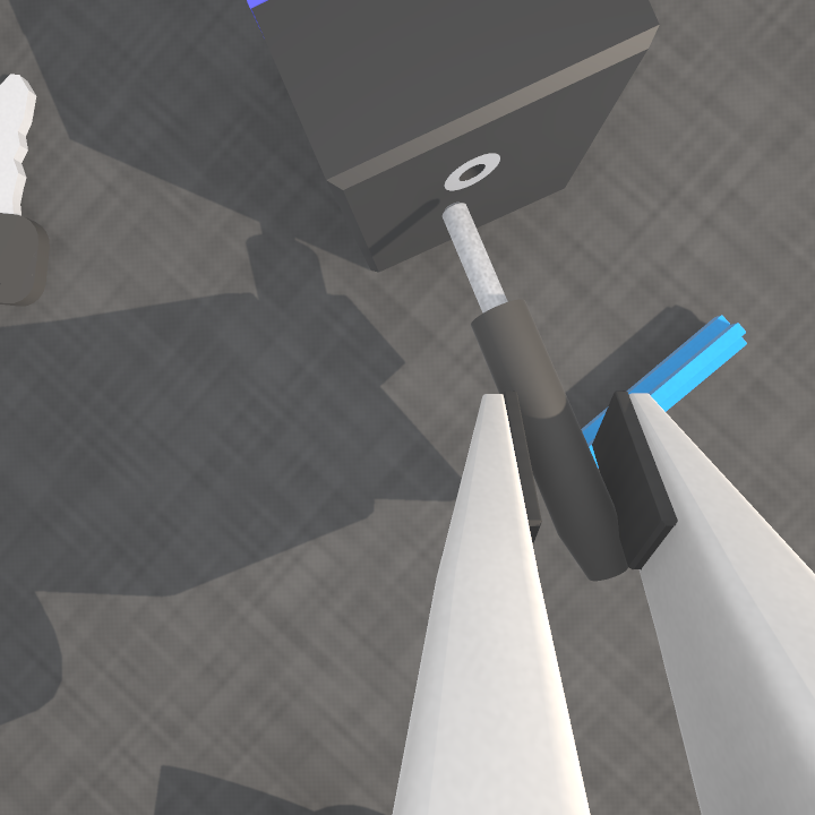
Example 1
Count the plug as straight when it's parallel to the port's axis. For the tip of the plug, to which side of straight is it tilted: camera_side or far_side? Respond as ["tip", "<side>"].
["tip", "far_side"]
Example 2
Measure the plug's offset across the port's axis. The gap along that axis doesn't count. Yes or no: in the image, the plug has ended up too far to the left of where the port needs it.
Yes
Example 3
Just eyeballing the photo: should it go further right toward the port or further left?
It should go further right.
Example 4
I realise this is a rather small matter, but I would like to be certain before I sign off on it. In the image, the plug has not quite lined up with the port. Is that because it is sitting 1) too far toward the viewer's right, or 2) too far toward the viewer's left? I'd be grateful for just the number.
2
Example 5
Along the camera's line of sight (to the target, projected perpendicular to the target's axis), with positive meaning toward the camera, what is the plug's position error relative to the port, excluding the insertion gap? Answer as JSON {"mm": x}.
{"mm": -1.8}
